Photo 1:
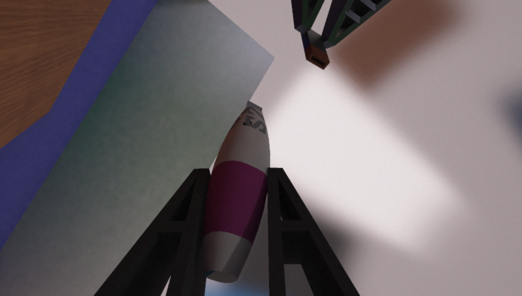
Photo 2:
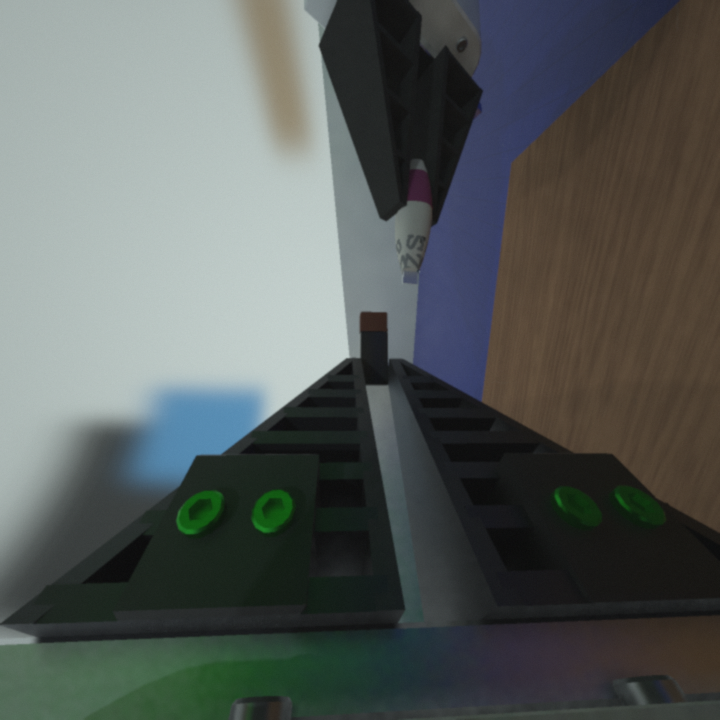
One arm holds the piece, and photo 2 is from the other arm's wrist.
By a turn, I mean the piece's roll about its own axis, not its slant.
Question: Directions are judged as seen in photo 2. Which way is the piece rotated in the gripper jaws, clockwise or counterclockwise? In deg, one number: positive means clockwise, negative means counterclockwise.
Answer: -31.9
